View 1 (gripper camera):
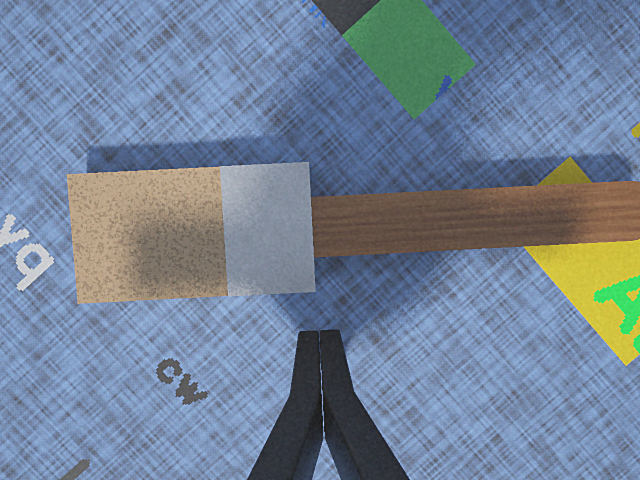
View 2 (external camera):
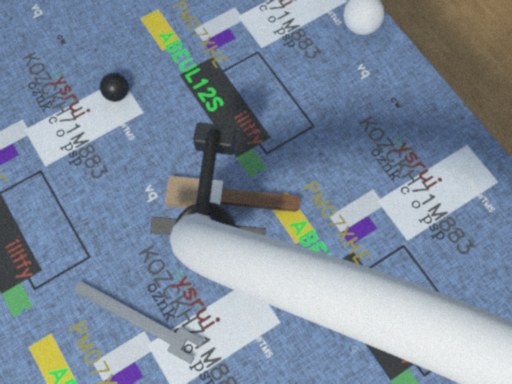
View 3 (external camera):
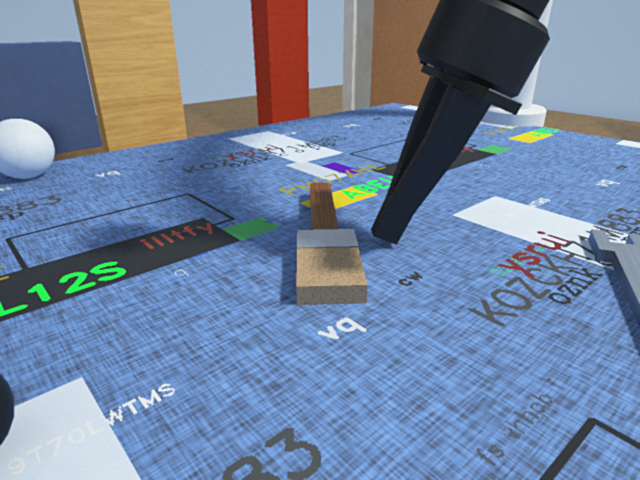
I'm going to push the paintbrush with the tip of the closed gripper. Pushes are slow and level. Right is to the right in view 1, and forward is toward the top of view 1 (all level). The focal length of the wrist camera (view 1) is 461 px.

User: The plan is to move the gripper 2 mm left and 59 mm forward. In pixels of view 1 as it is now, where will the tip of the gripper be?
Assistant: (312, 163)

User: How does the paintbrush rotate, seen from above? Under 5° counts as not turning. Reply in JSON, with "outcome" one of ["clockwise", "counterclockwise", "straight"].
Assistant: {"outcome": "clockwise"}

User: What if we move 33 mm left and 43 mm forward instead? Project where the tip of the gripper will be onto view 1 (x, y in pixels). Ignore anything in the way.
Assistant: (212, 217)

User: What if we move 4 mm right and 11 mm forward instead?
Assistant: (334, 320)

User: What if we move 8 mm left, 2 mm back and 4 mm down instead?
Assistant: (294, 355)
